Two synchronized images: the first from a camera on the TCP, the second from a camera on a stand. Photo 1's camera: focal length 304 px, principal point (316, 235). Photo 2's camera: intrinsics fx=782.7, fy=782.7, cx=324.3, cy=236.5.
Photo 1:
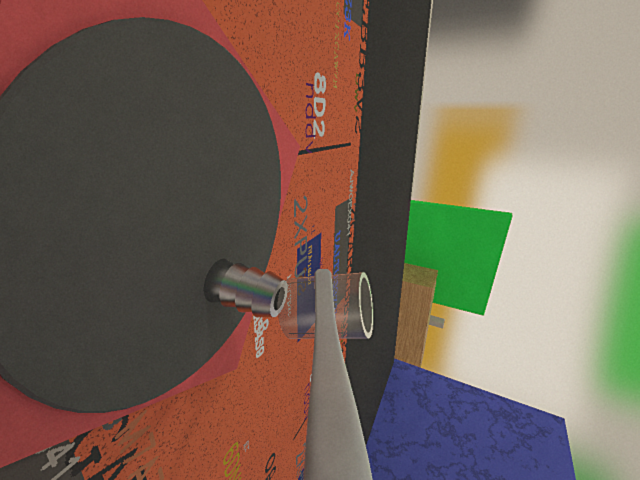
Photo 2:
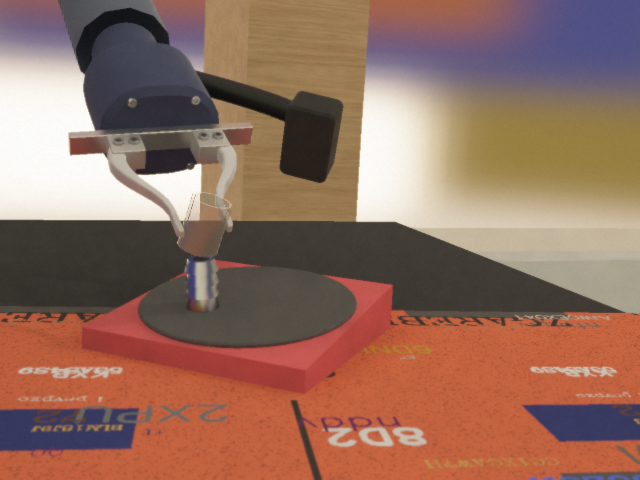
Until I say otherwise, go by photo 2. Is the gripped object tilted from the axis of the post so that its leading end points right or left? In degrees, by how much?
left, 18 deg
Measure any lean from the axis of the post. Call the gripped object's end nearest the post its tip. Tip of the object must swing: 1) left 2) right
2
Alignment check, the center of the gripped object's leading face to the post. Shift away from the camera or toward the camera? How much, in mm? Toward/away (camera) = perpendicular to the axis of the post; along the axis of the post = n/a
toward, 0.9 mm
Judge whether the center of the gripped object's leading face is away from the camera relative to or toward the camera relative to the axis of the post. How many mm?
away, 0.9 mm
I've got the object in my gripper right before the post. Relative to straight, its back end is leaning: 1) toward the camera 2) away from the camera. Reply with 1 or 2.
1
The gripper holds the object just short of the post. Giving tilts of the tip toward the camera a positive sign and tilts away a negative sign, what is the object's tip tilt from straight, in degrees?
-6°
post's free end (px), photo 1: (279, 298)
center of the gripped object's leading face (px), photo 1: (290, 307)
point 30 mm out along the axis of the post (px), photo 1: (366, 324)
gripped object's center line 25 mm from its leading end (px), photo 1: (364, 304)
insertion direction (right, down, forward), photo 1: [-0.93, -0.21, 0.31]
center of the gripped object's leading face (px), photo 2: (197, 248)
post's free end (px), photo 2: (201, 258)
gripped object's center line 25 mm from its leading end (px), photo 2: (211, 201)
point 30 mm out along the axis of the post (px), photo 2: (198, 197)
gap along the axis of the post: 4.8 mm
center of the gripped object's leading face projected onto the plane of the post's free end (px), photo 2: (197, 258)
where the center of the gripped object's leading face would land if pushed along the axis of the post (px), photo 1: (278, 304)
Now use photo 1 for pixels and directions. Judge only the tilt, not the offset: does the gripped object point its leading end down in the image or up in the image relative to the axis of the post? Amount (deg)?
down, 17 deg
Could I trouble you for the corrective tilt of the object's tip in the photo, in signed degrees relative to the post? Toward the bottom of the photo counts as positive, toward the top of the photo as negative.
-17°
